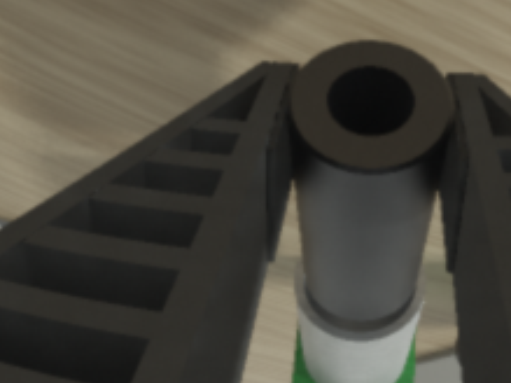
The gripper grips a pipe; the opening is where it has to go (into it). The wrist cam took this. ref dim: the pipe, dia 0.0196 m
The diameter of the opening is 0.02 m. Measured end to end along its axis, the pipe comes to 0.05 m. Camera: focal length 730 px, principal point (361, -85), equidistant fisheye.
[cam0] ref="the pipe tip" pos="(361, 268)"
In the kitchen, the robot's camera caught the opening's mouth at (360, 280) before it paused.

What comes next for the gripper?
It's lined up and straight, so push it straight in.
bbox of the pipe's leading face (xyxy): [303, 218, 418, 320]
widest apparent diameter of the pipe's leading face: 114 px
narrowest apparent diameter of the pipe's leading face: 101 px
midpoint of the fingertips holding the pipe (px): (370, 119)
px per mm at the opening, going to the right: 5.7
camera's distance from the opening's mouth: 13.4 cm
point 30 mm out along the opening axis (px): (365, 204)
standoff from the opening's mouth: 5.5 mm
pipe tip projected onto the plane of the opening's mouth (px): (360, 279)
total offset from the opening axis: 0.2 mm
